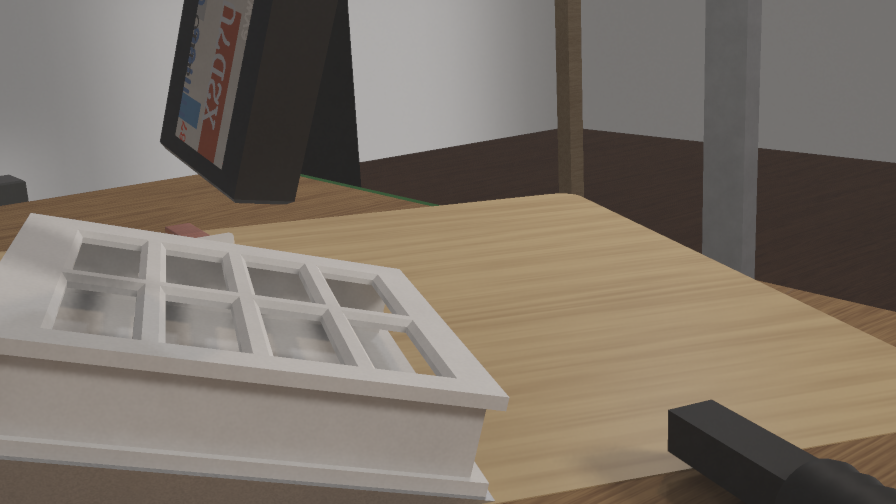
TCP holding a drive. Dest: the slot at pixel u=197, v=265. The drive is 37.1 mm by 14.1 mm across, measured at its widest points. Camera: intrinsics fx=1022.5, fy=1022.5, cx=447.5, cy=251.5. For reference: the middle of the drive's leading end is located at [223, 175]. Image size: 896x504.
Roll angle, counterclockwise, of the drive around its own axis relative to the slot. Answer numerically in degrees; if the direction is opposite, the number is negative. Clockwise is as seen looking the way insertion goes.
24
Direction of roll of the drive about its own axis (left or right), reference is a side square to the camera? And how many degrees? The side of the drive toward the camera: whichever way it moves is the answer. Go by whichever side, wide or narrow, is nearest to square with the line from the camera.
Right, 29°
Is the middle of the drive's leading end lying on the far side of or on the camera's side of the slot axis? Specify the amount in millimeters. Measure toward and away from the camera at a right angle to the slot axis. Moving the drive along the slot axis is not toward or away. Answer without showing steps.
Camera's side, 32 mm
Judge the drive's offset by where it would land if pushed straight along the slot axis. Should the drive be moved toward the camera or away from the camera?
away from the camera
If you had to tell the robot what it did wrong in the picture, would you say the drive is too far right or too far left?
I'd say it's too far right.
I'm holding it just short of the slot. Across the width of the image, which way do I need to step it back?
To the left.
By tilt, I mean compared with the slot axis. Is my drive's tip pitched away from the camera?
Yes.
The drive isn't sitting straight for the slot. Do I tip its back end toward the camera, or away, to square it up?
Away
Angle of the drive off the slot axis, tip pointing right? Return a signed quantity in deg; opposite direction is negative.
-1
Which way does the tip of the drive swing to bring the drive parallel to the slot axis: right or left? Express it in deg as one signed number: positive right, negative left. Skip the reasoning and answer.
1
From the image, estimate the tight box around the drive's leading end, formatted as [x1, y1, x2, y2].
[165, 149, 285, 204]
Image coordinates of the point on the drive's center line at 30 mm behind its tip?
[249, 39]
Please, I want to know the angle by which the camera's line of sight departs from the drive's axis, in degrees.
74°
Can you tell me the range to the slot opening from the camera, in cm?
26.5 cm
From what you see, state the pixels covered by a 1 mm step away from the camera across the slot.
1.0
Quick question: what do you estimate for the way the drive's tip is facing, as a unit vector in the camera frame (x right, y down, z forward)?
[-0.25, 0.92, 0.29]
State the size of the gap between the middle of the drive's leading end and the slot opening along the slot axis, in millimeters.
29 mm
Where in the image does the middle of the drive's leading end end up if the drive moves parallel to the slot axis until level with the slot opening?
[201, 301]
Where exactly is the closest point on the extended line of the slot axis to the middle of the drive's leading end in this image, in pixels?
[216, 154]
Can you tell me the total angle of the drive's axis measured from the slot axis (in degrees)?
7°
